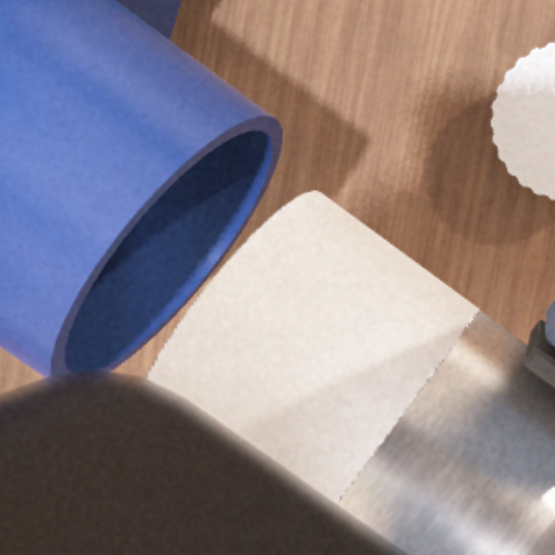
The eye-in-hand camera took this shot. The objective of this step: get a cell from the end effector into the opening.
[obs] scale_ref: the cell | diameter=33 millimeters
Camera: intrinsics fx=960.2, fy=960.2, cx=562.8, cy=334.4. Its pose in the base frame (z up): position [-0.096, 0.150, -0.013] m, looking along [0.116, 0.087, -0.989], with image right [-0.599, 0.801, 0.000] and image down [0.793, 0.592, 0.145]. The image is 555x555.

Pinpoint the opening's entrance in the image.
(176, 253)
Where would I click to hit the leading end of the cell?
(232, 302)
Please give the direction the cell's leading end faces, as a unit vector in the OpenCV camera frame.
[-0.80, -0.59, -0.09]
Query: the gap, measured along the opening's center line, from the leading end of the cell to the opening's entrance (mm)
9 mm
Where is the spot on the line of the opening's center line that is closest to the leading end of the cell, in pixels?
(238, 298)
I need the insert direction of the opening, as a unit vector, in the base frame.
[0.00, -1.00, 0.00]
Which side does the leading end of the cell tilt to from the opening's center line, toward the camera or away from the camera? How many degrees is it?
0°
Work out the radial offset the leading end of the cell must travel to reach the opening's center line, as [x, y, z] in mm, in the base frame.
[-0.5, 0.0, -1.3]
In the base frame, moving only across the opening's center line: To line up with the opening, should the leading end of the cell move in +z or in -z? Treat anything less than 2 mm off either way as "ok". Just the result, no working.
ok
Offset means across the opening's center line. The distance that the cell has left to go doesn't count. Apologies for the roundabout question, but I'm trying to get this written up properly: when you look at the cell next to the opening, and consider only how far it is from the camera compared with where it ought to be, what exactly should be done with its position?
Move it farther from the camera
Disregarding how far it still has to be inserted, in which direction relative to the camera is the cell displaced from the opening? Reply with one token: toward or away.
toward
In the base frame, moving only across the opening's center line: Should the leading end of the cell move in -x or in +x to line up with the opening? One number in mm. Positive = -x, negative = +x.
0
